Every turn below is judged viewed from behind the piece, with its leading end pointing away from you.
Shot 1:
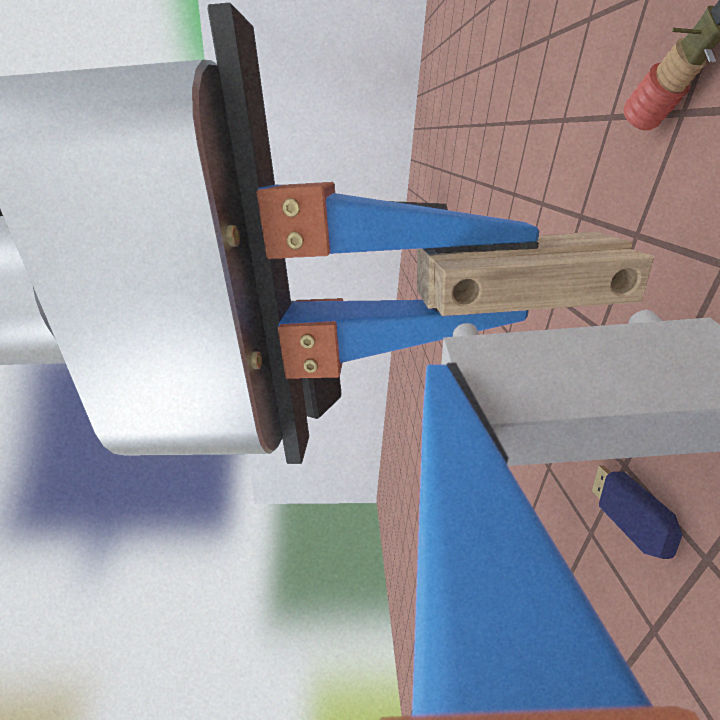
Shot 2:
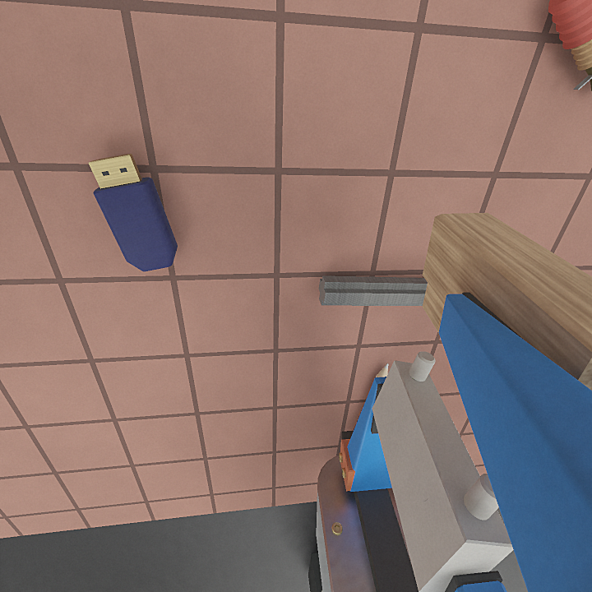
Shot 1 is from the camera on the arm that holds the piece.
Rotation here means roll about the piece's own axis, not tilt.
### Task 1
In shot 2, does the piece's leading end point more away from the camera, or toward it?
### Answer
Toward

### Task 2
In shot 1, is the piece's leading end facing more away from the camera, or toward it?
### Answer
Away

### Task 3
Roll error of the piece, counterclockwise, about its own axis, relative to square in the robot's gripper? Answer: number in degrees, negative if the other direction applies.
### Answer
4

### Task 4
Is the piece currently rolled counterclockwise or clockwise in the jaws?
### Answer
Counterclockwise
